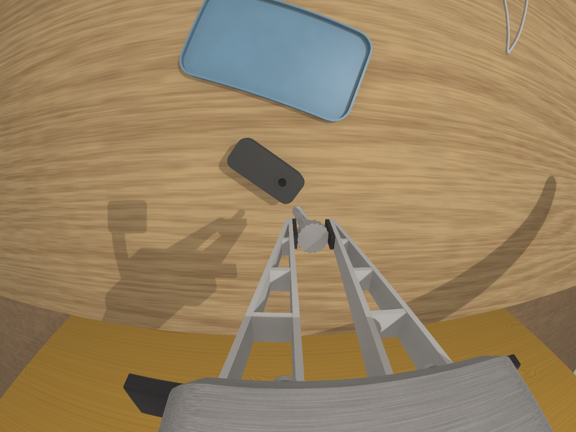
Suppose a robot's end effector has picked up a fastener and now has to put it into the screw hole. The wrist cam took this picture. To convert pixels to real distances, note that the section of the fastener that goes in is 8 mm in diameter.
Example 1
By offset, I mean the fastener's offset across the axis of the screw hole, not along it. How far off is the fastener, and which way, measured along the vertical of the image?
6.6 mm toward the bottom

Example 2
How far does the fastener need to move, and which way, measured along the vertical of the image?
6.6 mm toward the top

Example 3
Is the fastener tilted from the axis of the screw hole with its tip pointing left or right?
Left

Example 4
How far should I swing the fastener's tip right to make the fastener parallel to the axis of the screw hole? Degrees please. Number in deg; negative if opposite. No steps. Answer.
+6

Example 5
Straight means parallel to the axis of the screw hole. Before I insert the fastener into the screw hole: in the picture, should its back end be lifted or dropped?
Lifted

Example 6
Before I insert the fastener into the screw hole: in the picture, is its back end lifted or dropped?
Dropped

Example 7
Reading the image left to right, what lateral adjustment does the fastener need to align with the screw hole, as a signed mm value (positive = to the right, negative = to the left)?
-8.2 mm

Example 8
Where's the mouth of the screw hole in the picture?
[282, 182]

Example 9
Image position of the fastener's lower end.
[297, 210]

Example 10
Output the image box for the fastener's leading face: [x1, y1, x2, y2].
[292, 205, 302, 215]

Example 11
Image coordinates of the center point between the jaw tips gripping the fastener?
[310, 224]

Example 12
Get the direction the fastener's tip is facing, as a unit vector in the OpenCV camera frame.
[-0.16, -0.35, 0.93]

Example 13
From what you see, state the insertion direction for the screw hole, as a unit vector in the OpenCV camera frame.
[-0.05, -0.28, 0.96]

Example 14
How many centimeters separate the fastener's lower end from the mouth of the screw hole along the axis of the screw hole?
Unclear from nearly end-on: probably 6.30 to 9.30 cm. A side view would help.

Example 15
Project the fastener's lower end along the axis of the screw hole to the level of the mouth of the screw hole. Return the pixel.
[290, 188]

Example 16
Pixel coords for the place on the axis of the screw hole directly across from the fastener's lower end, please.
[286, 202]
